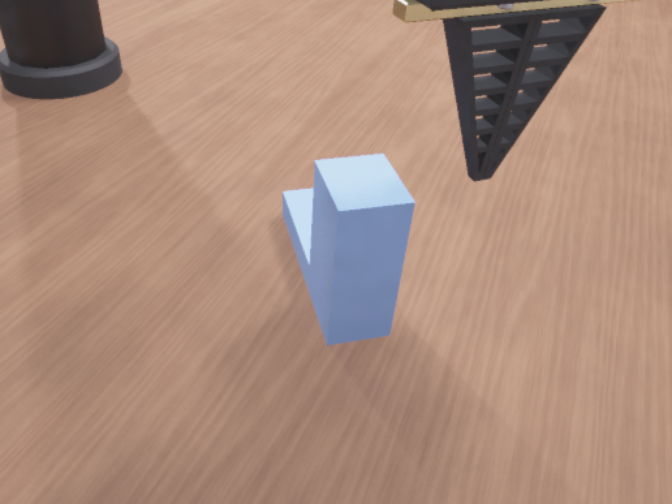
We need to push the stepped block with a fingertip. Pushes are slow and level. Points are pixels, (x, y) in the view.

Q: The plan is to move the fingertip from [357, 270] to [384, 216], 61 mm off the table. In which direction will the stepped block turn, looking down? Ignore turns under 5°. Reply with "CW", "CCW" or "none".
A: CCW
